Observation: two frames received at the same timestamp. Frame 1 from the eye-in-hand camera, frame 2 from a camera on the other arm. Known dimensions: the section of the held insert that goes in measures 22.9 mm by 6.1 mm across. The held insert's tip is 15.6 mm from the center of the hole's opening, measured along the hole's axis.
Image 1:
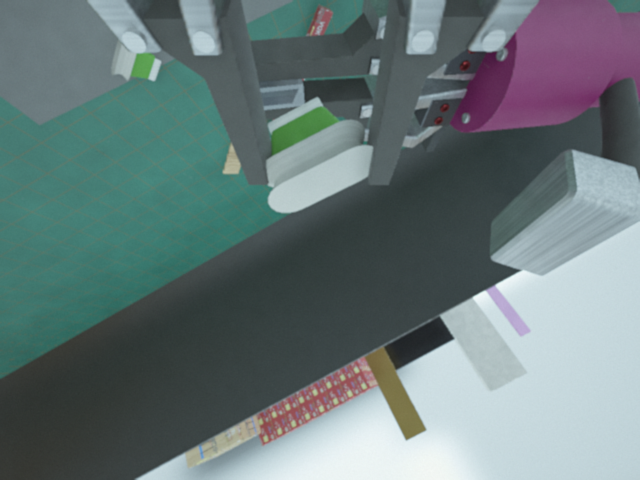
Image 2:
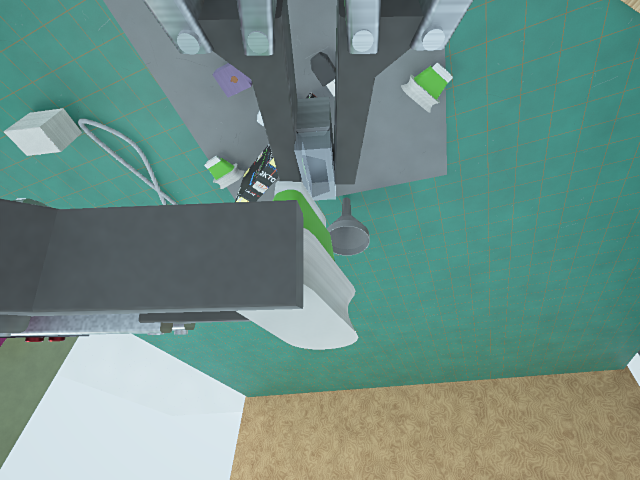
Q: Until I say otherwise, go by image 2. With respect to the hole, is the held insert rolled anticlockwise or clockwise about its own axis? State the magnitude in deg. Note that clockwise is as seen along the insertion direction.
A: anticlockwise, 18 deg

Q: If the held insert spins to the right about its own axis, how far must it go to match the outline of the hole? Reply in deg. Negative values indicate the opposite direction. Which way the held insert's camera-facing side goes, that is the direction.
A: 18

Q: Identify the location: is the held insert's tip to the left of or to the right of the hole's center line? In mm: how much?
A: left, 4 mm

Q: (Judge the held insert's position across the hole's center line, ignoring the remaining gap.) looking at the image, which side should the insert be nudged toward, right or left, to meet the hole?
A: right

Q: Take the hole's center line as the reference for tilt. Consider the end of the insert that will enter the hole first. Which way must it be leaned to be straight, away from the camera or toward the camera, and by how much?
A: Toward the camera, 10°

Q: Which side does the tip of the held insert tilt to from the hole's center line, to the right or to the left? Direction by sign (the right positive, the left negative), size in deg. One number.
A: 1

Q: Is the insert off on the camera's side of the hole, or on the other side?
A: the camera's side
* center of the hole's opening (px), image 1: [271, 98]
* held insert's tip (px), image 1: [295, 115]
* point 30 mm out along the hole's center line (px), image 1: [277, 148]
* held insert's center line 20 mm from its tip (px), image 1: [310, 150]
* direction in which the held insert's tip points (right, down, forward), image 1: [-0.33, -0.82, 0.47]
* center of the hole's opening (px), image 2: [317, 177]
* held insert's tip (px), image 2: [305, 203]
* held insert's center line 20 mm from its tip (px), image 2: [301, 261]
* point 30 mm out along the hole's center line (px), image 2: [317, 259]
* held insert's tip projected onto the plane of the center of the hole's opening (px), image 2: [305, 161]
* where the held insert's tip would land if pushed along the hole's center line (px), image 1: [291, 90]

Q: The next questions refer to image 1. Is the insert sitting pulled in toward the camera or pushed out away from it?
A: Pulled in toward the camera, 3 mm.

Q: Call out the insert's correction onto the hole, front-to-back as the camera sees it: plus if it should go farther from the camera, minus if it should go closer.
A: +3 mm
